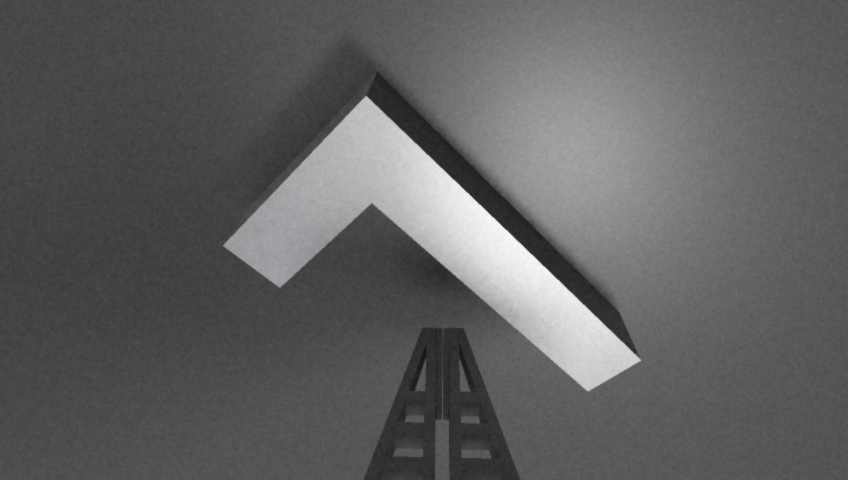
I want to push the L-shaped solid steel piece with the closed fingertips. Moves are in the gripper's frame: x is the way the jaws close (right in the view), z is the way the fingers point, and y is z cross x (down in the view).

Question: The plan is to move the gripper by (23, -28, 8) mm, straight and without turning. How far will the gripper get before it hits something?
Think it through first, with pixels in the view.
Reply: Path of the gripper's tip: (442, 333) to (548, 235)
Height above the table: 11 mm to 11 mm
After 13 mm, a finger hits the L-shaped solid steel piece at (509, 319).
Answer: About 13 mm
